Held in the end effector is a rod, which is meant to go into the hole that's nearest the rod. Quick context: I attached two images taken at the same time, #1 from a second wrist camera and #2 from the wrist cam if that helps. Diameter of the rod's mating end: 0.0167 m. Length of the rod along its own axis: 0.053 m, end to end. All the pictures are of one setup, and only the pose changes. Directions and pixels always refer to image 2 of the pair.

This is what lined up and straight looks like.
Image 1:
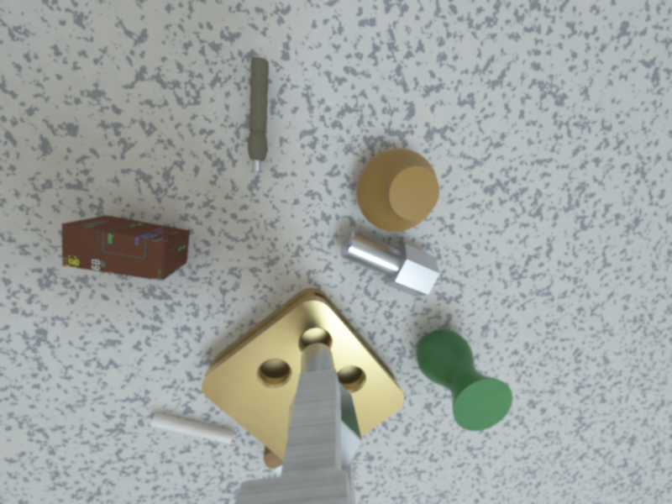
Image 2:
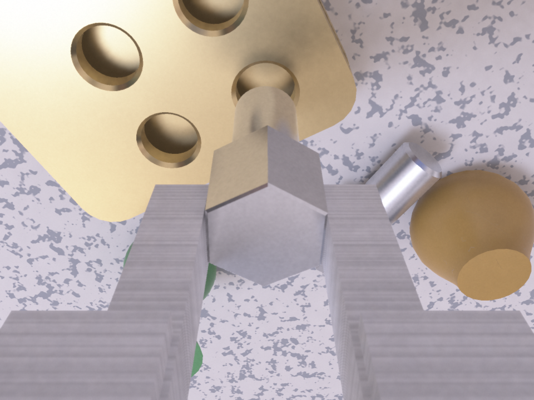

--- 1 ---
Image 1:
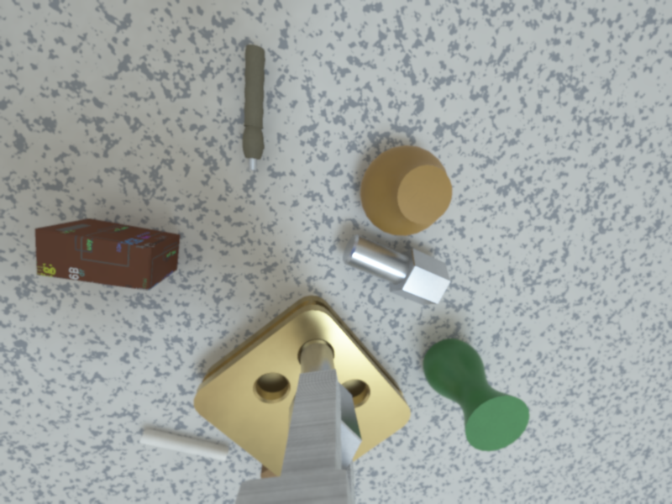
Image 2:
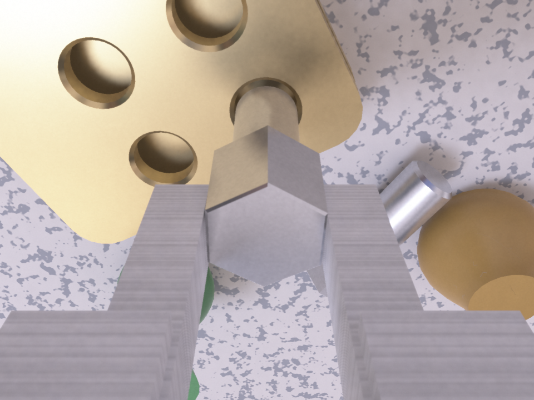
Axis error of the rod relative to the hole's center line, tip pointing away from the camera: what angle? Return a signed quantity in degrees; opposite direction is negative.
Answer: 0
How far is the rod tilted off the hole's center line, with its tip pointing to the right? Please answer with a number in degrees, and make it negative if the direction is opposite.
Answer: 0
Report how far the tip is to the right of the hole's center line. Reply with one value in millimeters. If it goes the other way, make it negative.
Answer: 0
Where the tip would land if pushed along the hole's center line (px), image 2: (266, 112)

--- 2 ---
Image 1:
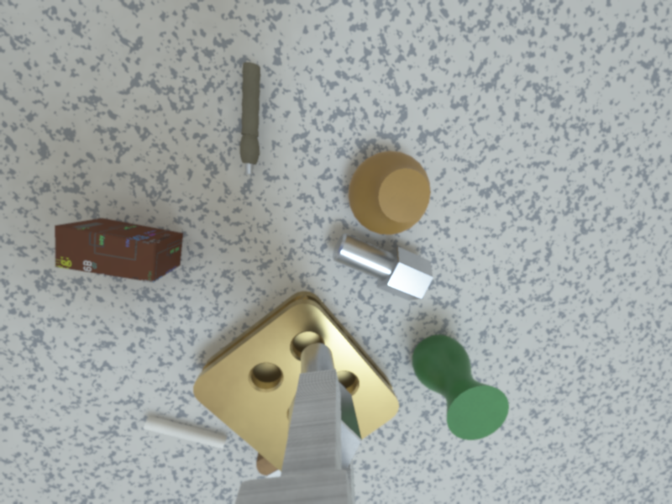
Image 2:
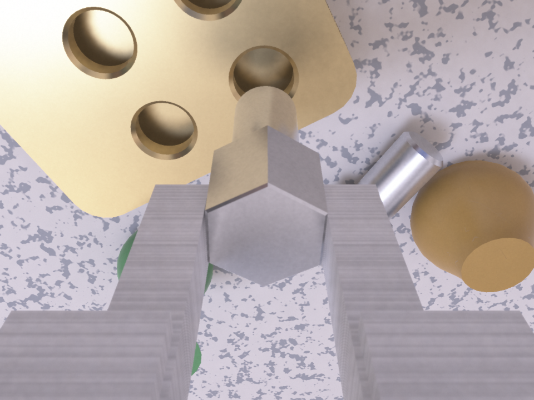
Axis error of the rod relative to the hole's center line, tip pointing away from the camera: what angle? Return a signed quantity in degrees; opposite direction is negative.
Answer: -1
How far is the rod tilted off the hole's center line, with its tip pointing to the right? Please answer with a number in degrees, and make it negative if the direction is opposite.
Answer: 1
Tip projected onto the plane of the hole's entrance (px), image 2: (264, 96)

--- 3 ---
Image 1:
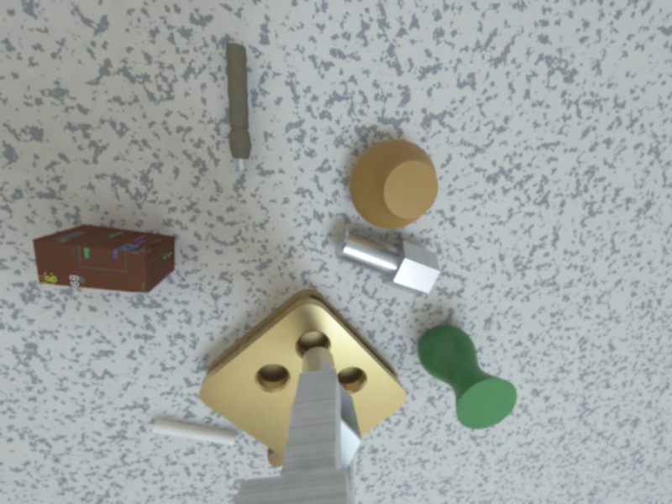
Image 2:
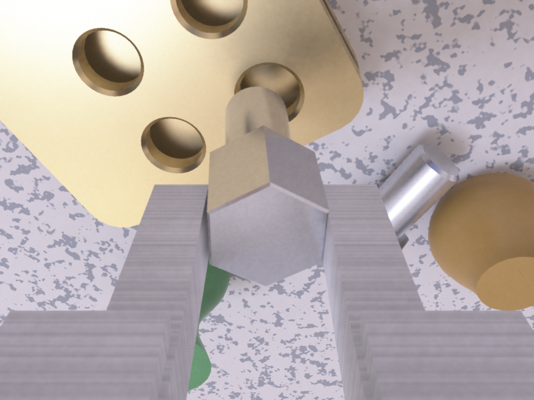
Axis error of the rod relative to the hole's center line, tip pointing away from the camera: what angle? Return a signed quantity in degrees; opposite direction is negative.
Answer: 1
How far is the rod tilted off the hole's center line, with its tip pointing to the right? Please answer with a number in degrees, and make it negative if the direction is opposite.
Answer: -6
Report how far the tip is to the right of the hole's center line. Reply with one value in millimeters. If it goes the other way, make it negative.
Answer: -3
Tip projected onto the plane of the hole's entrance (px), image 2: (257, 100)

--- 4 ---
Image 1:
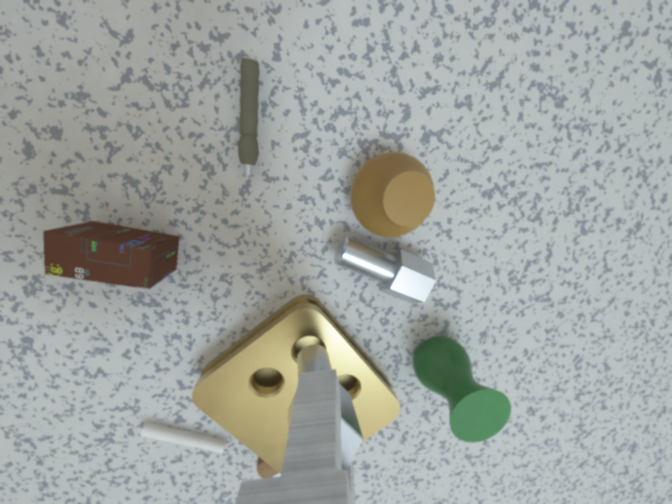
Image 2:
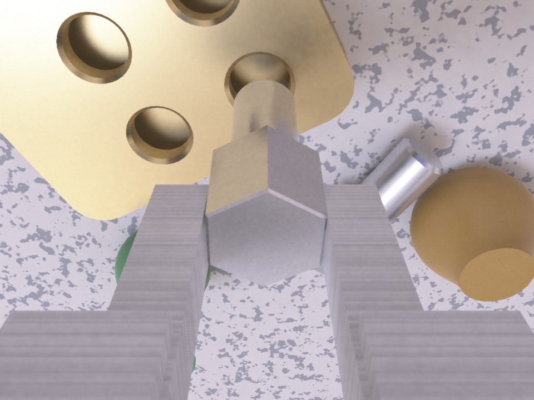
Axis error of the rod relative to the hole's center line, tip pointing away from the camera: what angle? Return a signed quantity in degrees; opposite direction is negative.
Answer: -3
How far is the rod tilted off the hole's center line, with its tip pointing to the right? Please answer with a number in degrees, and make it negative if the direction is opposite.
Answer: 0
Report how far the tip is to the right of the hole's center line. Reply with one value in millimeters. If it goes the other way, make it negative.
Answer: 1
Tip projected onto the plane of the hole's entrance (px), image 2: (264, 93)

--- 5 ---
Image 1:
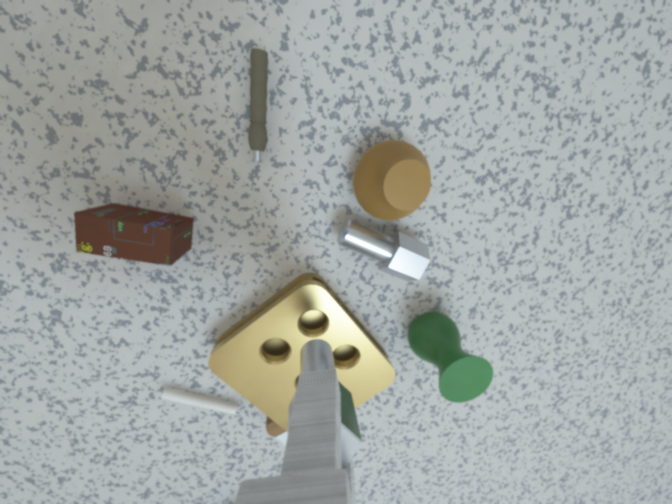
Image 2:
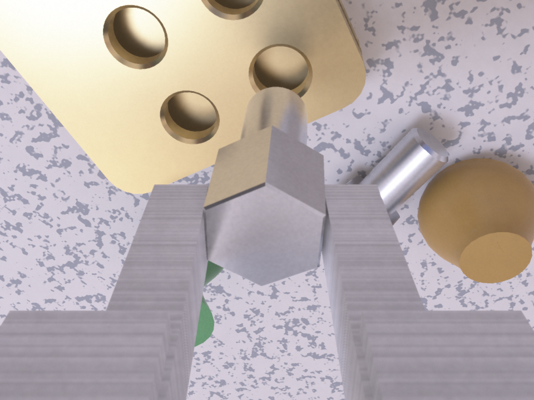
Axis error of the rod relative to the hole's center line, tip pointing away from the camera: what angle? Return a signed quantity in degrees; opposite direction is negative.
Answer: 0
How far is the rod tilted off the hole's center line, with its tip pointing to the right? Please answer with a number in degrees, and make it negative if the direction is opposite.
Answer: 0
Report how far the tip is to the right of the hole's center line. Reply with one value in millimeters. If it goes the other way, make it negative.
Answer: 0
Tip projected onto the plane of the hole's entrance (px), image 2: (280, 75)
